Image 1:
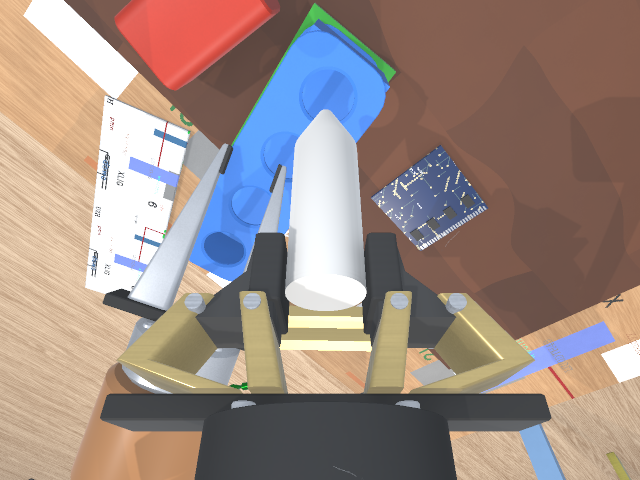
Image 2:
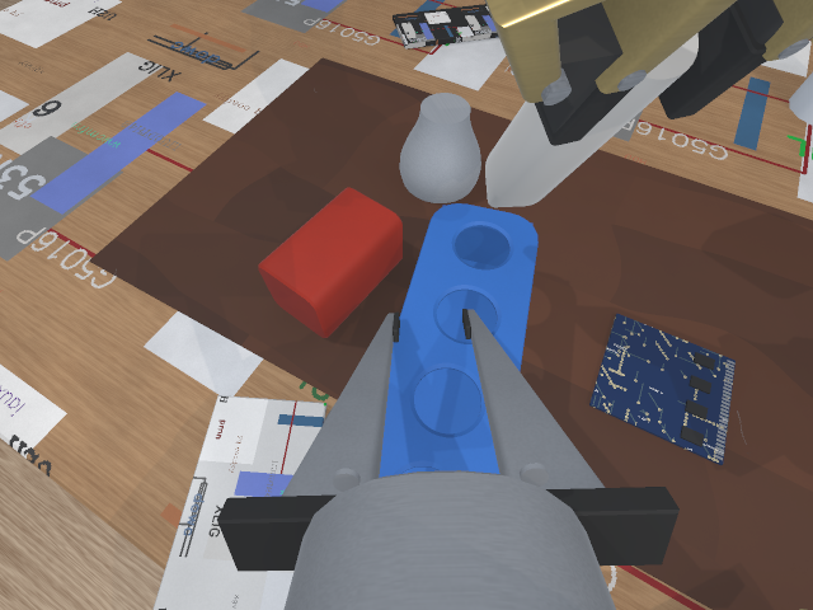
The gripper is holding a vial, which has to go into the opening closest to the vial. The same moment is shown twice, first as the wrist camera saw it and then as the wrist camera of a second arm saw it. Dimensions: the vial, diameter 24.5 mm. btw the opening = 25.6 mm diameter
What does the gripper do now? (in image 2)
Swing the vial's back end 14.6° left and 16.1° away from the camera, pivoting on its tip. Then guide it straight in.
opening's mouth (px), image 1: (328, 98)
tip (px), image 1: (325, 115)
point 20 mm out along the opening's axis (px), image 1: (326, 109)
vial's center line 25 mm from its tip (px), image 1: (325, 156)
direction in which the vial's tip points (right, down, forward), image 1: [0.00, -0.83, 0.56]
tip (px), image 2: (494, 200)
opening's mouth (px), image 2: (482, 244)
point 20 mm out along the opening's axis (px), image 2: (490, 214)
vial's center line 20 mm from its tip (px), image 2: (515, 176)
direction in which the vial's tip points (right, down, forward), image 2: [-0.17, 0.18, 0.97]
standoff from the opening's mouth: 28.7 mm
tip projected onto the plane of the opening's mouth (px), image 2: (482, 245)
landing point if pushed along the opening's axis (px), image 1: (328, 98)
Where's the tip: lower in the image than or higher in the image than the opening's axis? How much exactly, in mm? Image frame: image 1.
lower, 0.2 mm
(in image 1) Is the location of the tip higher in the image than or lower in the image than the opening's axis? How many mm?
lower, 0.2 mm
